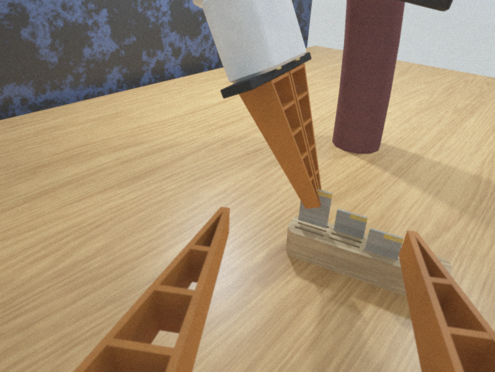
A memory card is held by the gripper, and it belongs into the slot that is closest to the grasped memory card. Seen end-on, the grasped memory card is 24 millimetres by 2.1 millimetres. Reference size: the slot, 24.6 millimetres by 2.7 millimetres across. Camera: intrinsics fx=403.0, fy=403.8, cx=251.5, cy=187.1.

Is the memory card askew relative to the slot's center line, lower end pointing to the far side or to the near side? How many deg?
0.2° to the far side
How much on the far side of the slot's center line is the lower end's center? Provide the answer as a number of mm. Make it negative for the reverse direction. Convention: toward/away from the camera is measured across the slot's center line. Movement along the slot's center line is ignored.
0.0
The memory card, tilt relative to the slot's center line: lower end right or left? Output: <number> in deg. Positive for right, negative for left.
-0.1
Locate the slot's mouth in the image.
(311, 227)
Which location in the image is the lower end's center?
(312, 223)
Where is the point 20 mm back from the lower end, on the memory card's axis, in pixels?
(315, 202)
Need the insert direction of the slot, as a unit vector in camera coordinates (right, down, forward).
[-0.04, 0.87, 0.50]
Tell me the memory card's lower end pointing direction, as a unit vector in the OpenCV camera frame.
[-0.05, 0.87, 0.50]
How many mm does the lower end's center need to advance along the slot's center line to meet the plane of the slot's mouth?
3.5 mm
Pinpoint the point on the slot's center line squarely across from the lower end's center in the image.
(312, 223)
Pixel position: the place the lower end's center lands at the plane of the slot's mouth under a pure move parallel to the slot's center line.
(311, 227)
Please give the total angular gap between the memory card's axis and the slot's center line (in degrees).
0.2
